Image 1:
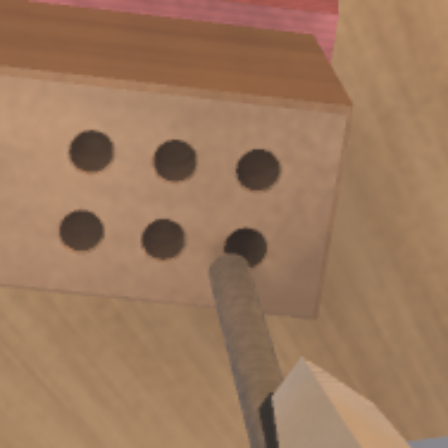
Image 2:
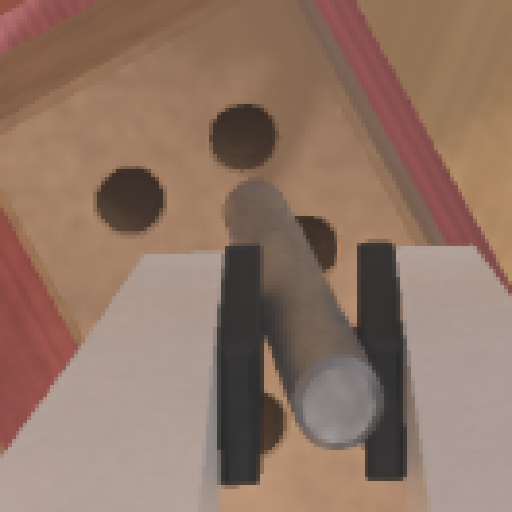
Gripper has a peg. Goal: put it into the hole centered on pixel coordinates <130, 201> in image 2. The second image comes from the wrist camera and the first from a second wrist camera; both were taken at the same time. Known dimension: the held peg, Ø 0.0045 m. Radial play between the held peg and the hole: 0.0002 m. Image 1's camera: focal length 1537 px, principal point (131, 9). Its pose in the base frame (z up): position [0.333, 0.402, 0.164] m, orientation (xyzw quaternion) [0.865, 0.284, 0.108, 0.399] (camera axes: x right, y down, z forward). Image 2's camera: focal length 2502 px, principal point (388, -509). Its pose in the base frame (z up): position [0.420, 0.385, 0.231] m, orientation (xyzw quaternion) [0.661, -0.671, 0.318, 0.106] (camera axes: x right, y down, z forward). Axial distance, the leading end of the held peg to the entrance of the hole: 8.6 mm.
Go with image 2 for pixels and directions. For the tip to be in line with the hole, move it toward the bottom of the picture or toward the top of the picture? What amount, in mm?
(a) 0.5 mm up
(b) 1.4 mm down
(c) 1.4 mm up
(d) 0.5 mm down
b

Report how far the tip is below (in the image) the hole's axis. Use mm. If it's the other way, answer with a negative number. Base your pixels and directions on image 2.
-1.4

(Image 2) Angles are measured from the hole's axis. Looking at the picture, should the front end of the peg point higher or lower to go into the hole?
higher

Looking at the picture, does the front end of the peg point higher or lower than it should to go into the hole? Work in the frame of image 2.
lower

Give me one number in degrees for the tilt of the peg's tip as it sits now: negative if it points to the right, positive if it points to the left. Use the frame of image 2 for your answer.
+3°

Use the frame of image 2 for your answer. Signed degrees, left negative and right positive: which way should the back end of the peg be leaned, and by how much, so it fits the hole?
-3°
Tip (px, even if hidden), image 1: (228, 270)
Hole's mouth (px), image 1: (258, 170)
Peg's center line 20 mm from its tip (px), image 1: (257, 375)
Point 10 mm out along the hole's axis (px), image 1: (269, 204)
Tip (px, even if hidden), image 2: (254, 210)
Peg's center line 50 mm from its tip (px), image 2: (332, 388)
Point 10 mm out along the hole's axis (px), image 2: (126, 238)
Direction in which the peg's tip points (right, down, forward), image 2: [-0.13, 0.10, 0.99]
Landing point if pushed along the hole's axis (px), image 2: (251, 179)
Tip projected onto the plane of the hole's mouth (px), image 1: (221, 238)

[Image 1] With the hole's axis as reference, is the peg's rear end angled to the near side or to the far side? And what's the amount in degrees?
Far side, 5 degrees

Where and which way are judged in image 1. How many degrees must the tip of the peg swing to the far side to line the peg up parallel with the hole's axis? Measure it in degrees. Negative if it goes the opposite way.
5
